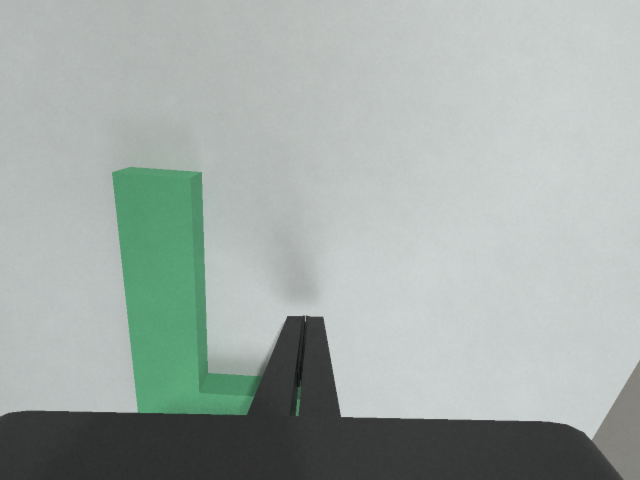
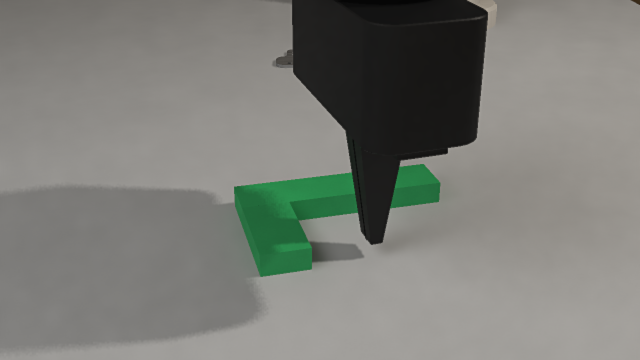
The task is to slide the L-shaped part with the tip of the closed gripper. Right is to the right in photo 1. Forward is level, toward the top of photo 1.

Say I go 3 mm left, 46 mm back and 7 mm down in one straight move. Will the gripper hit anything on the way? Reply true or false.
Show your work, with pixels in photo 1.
Path of the gripper's tip: (305, 322) to (301, 404)
Height above the table: 8 mm to 1 mm
After 30 mm, a finger hits the L-shaped part at (283, 399).
Answer: true
